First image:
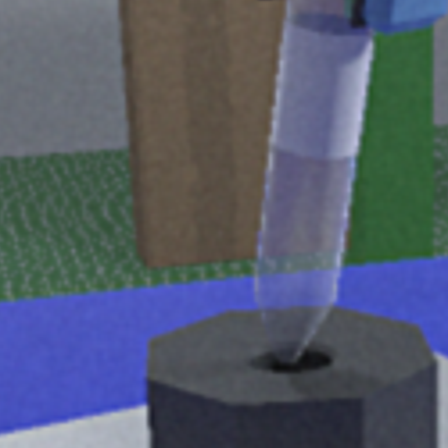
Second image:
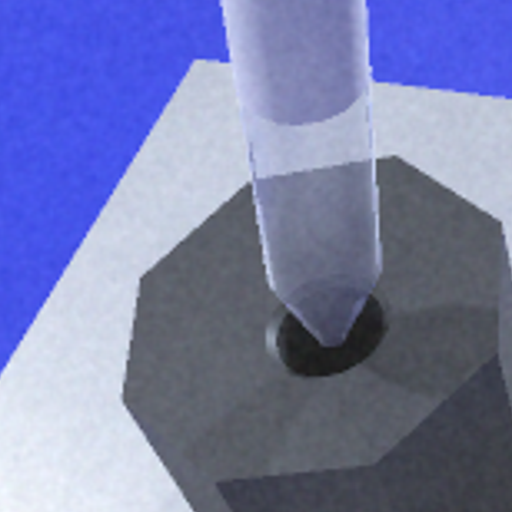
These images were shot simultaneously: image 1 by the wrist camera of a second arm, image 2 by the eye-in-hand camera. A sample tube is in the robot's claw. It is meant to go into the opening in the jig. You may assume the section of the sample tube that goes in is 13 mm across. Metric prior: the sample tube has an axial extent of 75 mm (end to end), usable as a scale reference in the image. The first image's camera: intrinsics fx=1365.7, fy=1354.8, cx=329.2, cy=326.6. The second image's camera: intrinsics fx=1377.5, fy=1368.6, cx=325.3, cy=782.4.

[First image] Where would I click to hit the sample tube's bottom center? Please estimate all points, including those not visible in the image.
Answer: [285, 358]
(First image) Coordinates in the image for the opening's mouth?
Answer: [291, 356]
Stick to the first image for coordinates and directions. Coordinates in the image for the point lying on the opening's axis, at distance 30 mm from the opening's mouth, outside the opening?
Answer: [285, 179]
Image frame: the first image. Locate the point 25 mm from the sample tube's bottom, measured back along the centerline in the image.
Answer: [304, 217]
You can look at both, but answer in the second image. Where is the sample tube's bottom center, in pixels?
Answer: [331, 336]
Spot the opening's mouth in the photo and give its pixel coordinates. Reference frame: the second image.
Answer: [327, 325]
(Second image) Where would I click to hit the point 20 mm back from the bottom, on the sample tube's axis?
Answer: [317, 210]
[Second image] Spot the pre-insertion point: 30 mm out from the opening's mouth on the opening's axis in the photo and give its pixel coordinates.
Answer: [248, 129]
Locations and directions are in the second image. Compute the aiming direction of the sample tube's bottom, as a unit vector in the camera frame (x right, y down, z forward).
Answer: [0.08, 0.38, 0.92]
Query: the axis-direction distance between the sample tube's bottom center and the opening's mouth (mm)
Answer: 0
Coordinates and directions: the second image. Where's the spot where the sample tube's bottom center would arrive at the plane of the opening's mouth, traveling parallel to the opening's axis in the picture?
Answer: [332, 339]
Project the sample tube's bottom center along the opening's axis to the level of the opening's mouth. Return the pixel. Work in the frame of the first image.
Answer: [285, 361]
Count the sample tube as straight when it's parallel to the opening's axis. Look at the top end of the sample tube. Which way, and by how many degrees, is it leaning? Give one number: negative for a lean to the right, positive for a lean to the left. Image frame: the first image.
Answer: -8°
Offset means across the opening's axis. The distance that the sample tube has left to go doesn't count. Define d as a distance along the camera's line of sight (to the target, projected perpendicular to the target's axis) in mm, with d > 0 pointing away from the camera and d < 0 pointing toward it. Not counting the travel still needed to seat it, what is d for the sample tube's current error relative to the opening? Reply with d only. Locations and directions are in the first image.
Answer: -2
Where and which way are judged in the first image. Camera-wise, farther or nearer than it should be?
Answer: Nearer
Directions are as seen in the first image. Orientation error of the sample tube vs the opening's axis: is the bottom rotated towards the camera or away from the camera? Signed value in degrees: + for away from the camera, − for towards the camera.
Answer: 7
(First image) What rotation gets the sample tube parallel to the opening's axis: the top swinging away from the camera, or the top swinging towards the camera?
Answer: away
